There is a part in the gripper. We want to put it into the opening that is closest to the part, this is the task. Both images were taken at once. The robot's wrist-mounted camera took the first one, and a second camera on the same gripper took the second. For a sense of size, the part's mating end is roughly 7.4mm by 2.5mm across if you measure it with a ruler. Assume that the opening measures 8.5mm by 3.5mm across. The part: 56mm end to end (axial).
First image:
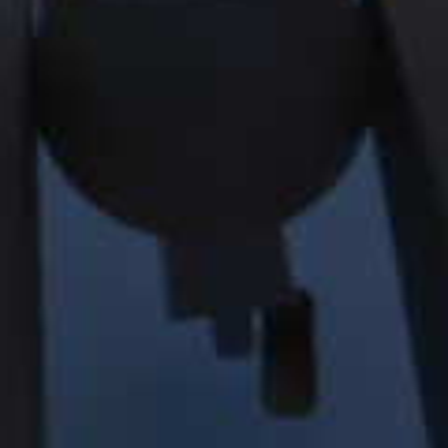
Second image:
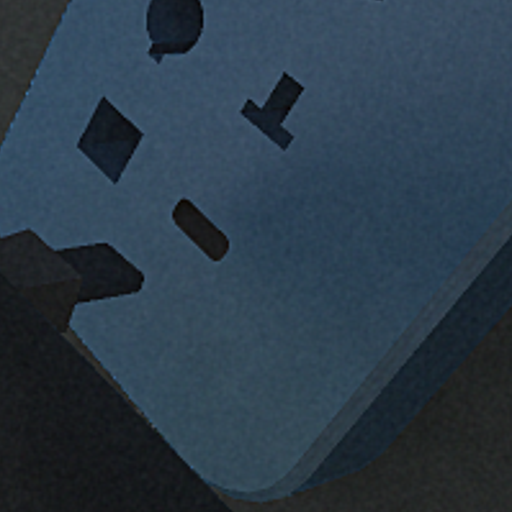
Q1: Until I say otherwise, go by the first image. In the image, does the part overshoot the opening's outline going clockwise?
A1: No.
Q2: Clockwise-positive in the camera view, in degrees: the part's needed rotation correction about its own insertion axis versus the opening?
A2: 9.7°
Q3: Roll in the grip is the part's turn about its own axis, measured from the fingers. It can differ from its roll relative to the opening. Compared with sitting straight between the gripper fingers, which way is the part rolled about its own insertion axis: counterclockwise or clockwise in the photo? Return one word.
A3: counterclockwise
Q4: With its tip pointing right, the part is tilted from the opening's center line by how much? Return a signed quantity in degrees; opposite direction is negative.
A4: 4.1
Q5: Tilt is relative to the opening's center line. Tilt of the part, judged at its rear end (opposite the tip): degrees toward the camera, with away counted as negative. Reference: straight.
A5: -3.2°
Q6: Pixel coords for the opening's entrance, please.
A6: x=288, y=351
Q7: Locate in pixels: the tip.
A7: x=227, y=300
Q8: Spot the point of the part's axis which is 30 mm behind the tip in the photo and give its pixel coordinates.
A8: x=202, y=80
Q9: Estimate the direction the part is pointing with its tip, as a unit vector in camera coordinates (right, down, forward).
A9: [0.11, 0.56, 0.82]
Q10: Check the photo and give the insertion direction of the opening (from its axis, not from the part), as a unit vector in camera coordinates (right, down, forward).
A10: [0.04, 0.50, 0.86]
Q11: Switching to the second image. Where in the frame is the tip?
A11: x=122, y=266
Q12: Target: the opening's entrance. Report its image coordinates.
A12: x=200, y=229
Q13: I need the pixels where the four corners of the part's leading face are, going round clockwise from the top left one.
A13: x=104, y=239, x=146, y=276, x=140, y=294, x=98, y=257
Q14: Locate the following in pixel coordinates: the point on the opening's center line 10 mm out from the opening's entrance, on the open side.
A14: x=139, y=239
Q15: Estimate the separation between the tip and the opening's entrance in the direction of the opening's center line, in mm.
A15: 10.2 mm
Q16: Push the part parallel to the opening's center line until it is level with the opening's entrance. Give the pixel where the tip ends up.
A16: x=183, y=255
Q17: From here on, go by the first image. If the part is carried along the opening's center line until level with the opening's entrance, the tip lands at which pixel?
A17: x=224, y=349
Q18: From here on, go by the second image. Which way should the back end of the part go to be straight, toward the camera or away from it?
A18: Toward the camera, by 5.2°.
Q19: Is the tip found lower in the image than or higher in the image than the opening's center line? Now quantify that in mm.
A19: Lower, 2.6 mm
